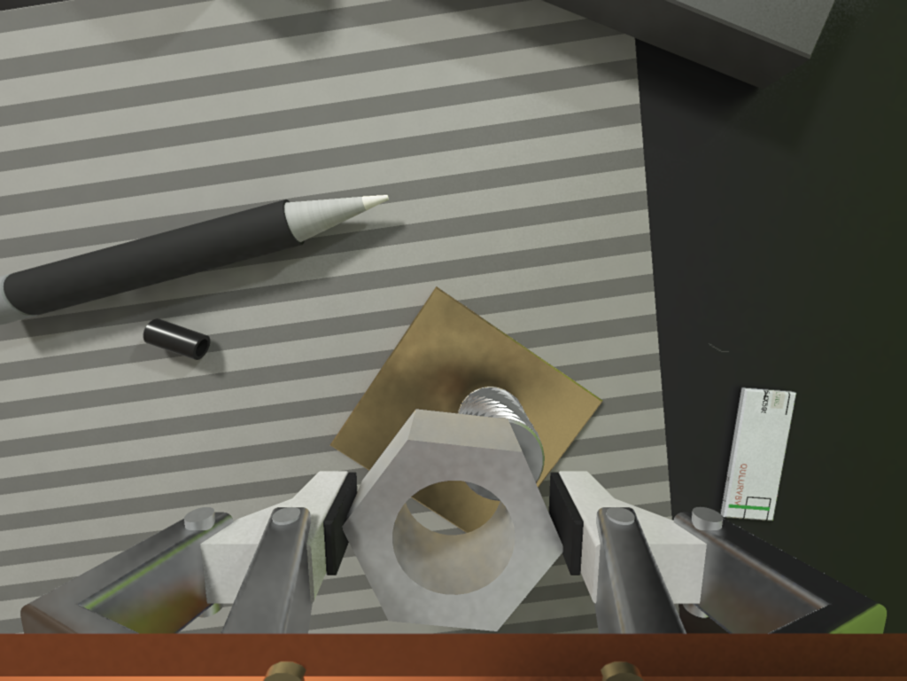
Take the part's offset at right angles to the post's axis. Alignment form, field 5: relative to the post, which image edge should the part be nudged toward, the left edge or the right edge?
Right edge
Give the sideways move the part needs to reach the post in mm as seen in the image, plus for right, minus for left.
+13.3 mm
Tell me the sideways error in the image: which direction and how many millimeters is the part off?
Left, 13.3 mm
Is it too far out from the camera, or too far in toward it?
Too far out from the camera, 1.7 mm.
